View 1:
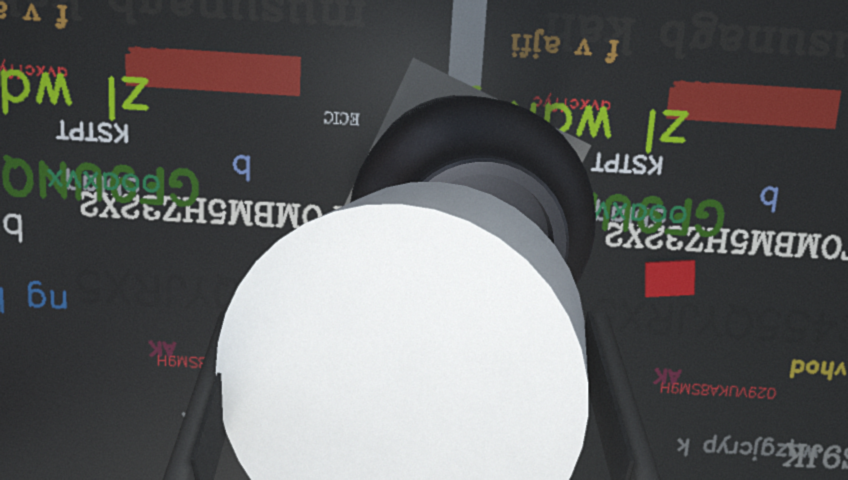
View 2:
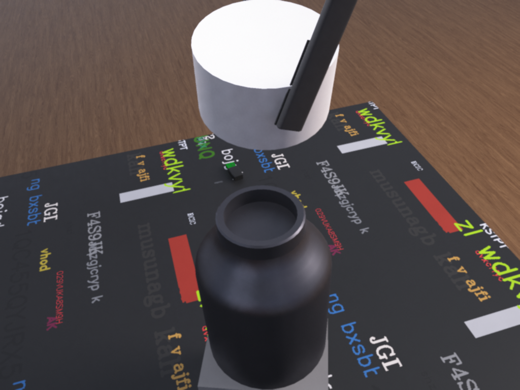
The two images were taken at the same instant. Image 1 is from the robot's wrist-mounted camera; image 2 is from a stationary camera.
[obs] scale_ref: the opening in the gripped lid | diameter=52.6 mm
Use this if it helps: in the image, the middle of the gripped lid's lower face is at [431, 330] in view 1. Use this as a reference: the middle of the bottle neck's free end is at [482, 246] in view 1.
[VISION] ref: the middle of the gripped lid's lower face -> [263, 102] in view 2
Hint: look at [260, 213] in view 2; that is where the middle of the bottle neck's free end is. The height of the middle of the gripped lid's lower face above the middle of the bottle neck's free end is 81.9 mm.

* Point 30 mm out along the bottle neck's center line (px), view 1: [491, 269]
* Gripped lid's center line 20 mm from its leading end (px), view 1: [410, 366]
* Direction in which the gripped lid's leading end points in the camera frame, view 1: [0.19, -0.18, 0.97]
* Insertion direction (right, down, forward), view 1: [-0.01, -0.19, 0.98]
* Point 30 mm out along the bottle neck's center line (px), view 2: [257, 172]
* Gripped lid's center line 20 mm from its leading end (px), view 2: [264, 65]
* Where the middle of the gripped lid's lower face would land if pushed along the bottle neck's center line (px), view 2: [269, 232]
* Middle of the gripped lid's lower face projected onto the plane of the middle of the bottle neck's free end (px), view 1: [426, 244]
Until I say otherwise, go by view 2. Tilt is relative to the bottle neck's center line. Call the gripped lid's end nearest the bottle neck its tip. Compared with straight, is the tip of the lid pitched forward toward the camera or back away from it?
The tip is pitched back away from the camera.
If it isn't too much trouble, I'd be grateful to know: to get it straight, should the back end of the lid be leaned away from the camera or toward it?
Away
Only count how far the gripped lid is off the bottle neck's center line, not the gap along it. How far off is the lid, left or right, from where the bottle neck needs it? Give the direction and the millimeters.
5 mm right
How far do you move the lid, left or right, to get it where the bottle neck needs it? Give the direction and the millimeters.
5 mm left
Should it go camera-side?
No.
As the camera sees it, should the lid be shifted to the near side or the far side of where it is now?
the far side
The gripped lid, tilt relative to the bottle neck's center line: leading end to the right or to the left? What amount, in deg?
3 degrees left
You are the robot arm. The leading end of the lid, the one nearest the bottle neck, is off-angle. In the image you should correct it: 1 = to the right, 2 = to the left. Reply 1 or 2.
1
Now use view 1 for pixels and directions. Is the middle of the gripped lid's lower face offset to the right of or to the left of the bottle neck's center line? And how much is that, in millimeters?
16 mm left
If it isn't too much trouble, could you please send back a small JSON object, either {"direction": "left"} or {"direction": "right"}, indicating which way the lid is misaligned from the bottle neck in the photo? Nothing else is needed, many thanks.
{"direction": "left"}
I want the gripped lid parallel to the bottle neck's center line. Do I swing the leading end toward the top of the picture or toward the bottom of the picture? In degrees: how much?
1 degree up
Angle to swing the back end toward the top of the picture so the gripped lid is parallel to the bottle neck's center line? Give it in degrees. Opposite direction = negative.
-1
